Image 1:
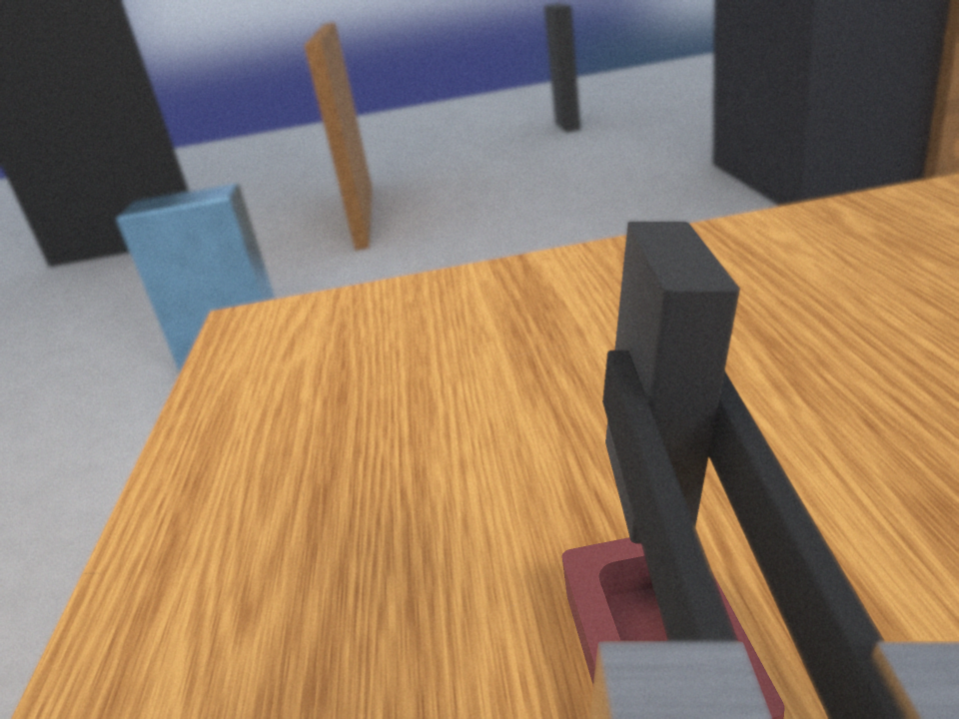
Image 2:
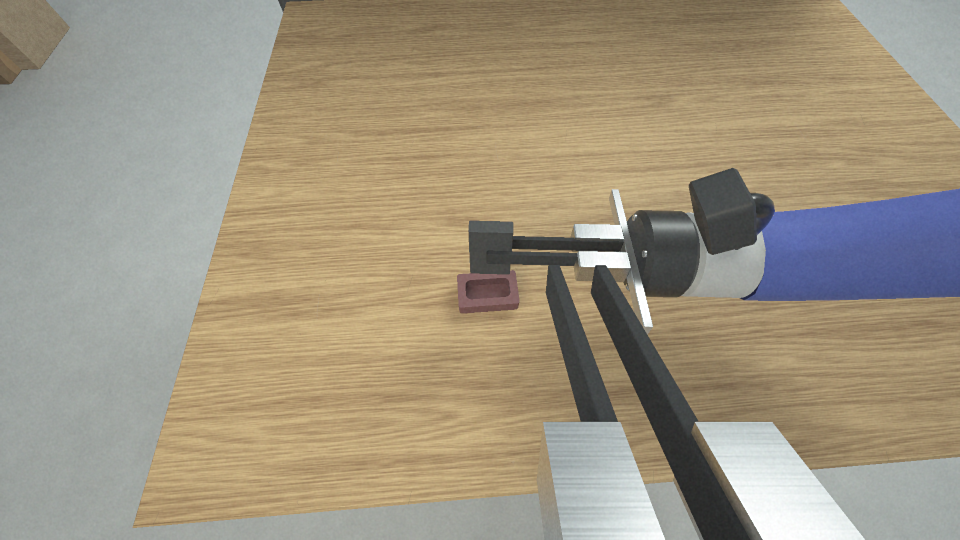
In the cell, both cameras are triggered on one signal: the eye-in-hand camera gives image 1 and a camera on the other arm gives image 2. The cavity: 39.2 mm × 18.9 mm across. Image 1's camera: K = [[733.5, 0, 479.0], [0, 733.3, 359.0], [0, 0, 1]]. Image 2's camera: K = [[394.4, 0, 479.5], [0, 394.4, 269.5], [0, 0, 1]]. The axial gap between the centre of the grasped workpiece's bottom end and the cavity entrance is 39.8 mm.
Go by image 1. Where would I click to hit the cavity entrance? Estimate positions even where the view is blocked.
(658, 621)

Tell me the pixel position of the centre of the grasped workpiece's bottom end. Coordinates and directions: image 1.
(645, 486)

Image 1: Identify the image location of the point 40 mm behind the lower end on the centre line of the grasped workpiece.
(671, 296)

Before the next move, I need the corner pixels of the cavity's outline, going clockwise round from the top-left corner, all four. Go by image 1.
(594, 565), (669, 550), (738, 689), (645, 708)

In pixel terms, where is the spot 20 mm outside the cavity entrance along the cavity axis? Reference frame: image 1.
(656, 555)

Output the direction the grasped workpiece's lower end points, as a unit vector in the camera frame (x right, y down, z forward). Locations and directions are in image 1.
[0.00, 0.88, 0.48]

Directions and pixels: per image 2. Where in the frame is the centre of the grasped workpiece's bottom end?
(490, 268)

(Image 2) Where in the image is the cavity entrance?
(487, 288)

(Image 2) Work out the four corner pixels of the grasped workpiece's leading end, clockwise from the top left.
(470, 262), (509, 263), (509, 274), (470, 273)

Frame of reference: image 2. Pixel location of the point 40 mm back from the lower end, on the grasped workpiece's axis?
(490, 234)

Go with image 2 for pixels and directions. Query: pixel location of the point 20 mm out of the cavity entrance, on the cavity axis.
(488, 277)

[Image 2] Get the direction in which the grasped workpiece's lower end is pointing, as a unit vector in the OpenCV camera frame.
[0.01, 0.60, 0.80]

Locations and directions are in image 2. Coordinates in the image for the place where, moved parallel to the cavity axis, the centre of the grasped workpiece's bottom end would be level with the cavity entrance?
(489, 290)

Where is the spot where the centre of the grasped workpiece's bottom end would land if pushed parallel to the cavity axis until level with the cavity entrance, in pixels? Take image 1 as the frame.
(651, 627)

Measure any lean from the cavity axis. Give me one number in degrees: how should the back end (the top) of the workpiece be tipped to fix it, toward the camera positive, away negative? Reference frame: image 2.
+8.5°

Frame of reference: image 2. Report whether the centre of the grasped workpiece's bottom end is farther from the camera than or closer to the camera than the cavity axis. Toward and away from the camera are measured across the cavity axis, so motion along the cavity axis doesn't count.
Closer

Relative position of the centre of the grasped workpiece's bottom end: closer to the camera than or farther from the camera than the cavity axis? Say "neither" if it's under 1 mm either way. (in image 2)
Closer

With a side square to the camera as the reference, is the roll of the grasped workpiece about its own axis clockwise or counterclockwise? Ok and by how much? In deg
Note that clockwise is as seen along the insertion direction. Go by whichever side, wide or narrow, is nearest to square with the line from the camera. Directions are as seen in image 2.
Clockwise, 0.6 degrees

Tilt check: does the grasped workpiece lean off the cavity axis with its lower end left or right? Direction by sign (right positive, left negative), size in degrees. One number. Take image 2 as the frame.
0.7

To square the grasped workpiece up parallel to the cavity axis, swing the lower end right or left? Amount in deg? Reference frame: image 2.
Left, 0.7 degrees

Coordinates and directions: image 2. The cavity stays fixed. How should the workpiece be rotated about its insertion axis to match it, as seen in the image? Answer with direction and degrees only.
counterclockwise 6.9 degrees

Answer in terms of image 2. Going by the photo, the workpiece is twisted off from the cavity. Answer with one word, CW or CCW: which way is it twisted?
CW

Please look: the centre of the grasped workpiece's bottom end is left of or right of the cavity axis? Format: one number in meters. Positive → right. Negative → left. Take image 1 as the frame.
-0.0015
